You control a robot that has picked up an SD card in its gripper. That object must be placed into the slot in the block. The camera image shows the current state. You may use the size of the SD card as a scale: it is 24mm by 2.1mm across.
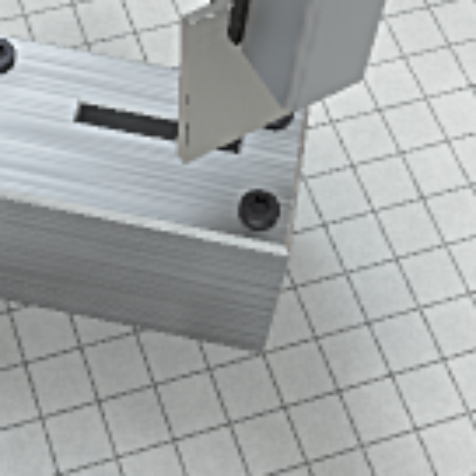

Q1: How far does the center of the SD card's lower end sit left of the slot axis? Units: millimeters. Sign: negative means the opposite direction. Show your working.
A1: Lower end at [249, 126], slot at [159, 126]
Gap along the axis ≈ 8.5 mm
Pushed straight in, it lands at [243, 157]
Its miss has a component of 88.2 px right
Scale that way ≈ 6.55 px/mm
Offset = 88.2 / 6.55 = 13.5 mm
So: -13.5

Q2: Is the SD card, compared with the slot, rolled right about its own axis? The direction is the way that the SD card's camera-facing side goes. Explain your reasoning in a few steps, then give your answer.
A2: Across its lower end, its midline runs from [180, 160] to [316, 94]
Matched to the slot, that would run from [170, 115] to [330, 139]
So it's rolled about 40° right
So: Yes

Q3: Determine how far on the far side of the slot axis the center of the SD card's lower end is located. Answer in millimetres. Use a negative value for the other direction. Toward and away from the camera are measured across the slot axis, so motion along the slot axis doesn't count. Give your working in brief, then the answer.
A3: Lower end at [249, 126], slot at [159, 126]
Gap along the axis ≈ 8.5 mm
Pushed straight in, it lands at [243, 157]
Its miss has a component of 13.9 px toward the camera
Scale that way ≈ 5.61 px/mm
Offset = 13.9 / 5.61 = 2.5 mm
So: -2.5

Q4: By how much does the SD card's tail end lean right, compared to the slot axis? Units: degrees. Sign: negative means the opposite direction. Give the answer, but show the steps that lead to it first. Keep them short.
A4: Lower end at [249, 126]
10 mm back along its center line: [253, 85]
If it were straight, that would be at [258, 89]
The difference has a component of 5.6 px left
At about 6.94 px/mm, that's 5.6 / 6.94 = 0.8 mm
Its tail end leans asin(0.8 / 10) = 5° that way, so its lower end points right
So: -5
